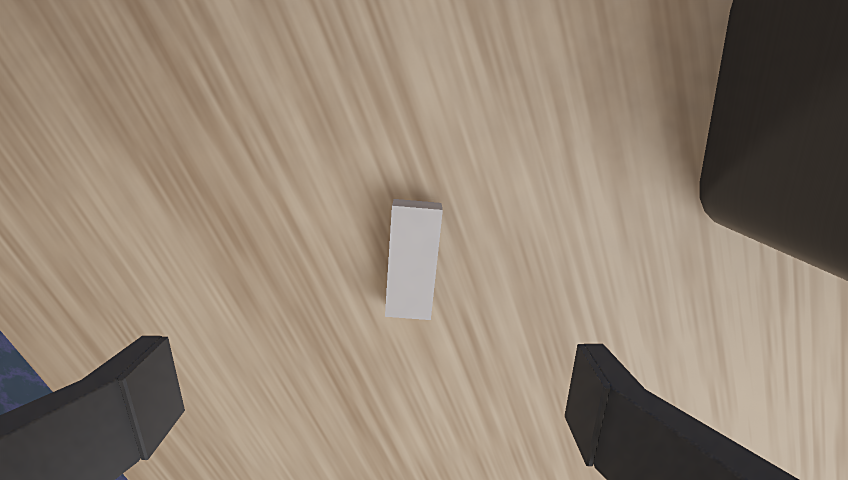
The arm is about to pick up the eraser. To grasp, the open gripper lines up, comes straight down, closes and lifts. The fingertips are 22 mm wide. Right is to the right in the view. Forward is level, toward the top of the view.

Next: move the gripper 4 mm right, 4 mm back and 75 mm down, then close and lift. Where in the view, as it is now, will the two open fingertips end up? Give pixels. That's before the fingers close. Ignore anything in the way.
(292, 263) and (516, 268)

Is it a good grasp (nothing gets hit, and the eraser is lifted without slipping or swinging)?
No
